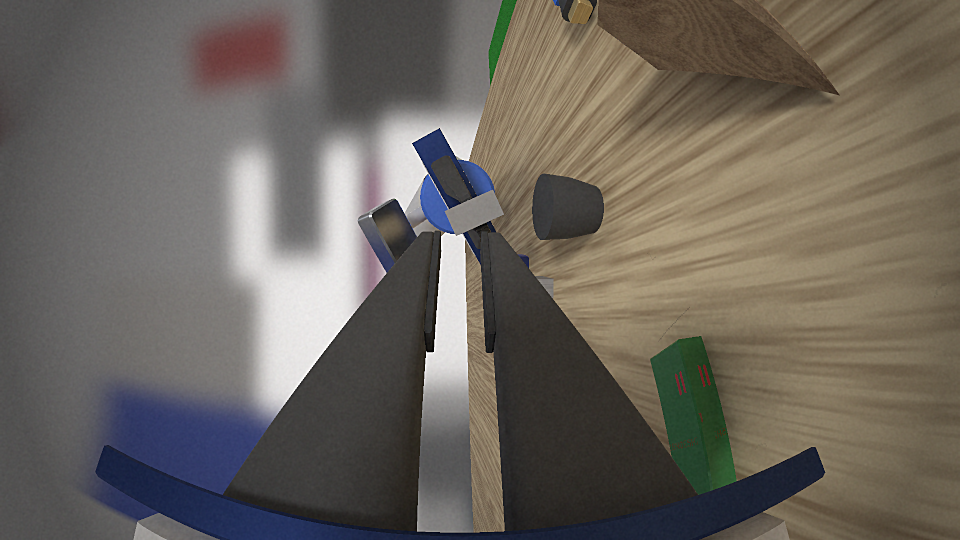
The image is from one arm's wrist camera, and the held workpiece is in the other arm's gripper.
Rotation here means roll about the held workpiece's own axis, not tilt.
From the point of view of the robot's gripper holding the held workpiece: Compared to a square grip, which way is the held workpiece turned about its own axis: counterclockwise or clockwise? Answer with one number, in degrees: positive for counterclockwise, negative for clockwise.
5
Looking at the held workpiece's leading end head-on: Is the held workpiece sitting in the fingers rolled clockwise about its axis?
yes
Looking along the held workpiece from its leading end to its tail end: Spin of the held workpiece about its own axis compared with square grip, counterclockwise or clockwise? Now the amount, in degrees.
clockwise, 5°
